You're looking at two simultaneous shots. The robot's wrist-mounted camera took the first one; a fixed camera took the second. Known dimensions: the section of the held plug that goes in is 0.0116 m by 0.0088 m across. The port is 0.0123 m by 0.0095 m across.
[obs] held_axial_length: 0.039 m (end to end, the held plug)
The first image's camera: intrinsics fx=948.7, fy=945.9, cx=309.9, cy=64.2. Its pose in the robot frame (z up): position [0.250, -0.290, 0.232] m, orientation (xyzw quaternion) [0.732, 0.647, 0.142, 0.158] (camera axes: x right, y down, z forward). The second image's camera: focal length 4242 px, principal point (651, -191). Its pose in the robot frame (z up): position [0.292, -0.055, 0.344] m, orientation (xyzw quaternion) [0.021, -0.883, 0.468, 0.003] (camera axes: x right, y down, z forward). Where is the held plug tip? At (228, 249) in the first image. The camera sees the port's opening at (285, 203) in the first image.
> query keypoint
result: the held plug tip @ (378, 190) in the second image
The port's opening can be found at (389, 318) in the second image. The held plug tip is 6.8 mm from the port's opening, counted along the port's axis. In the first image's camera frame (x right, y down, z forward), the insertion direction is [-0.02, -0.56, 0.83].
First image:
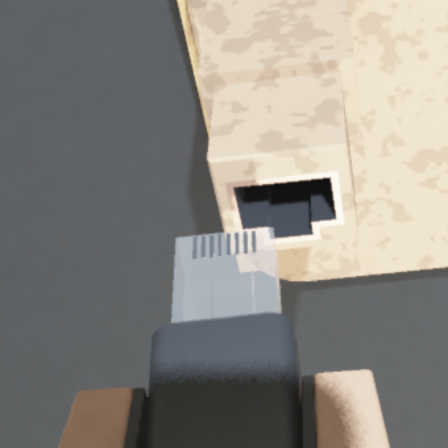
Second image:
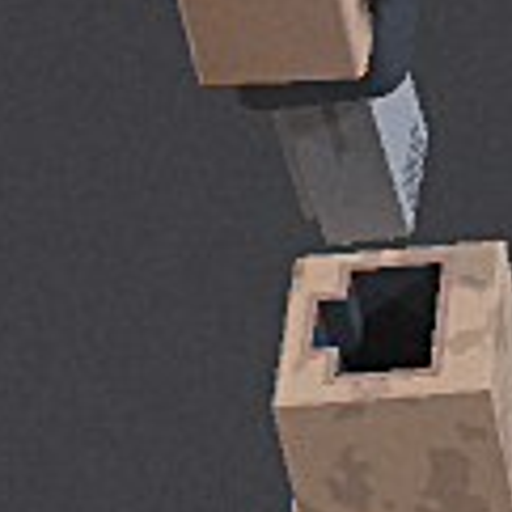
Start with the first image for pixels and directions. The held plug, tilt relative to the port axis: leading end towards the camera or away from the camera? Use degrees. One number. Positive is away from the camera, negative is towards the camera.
-3
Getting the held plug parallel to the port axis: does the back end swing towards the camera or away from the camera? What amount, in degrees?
towards, 3°
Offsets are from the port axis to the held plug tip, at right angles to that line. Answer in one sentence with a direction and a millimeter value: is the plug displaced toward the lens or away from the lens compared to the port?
It is displaced 1.6 mm away from the lens.
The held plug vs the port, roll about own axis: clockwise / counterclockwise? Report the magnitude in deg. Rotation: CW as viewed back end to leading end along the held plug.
clockwise, 2°
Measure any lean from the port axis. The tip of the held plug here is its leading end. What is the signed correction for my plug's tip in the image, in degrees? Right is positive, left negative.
3°
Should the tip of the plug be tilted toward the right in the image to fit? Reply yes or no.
yes
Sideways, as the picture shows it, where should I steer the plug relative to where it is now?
Further right
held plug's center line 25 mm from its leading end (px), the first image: (229, 436)
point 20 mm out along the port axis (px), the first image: (286, 327)
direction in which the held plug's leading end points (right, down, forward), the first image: [-0.07, -0.59, 0.80]
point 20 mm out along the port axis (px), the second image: (343, 113)
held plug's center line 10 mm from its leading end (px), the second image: (348, 93)
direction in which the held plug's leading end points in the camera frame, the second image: [0.19, 0.79, 0.58]
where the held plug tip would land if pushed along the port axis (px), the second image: (393, 258)
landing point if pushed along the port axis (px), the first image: (230, 211)
